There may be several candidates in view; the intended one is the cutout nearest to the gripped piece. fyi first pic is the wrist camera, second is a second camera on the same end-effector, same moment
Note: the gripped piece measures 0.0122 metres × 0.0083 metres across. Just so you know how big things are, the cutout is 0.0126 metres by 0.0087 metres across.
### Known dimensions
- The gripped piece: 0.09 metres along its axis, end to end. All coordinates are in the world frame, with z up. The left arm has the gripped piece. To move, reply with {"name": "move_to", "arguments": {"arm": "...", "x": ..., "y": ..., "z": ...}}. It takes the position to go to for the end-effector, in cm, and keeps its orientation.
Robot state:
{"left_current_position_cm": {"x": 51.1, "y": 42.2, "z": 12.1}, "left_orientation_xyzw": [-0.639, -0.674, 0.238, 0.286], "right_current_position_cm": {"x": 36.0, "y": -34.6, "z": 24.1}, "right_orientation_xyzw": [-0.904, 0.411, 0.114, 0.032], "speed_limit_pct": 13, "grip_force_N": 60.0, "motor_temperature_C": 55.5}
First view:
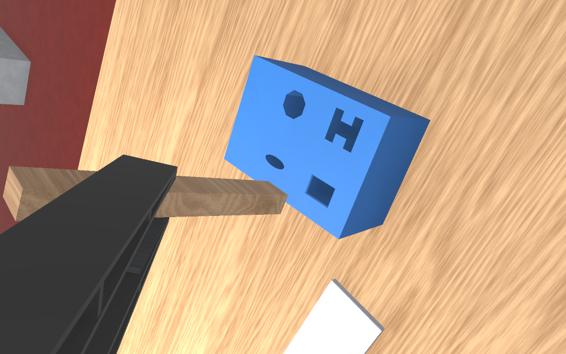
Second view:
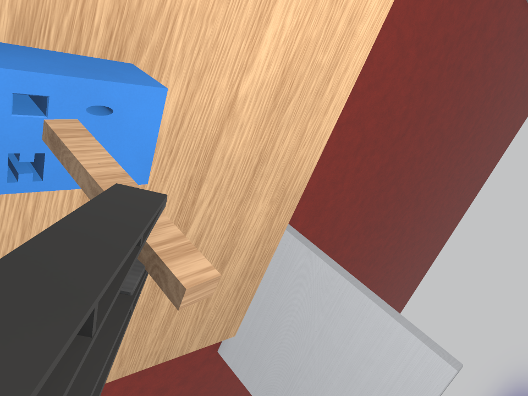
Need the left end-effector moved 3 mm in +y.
{"name": "move_to", "arguments": {"arm": "left", "x": 51.1, "y": 42.5, "z": 12.1}}
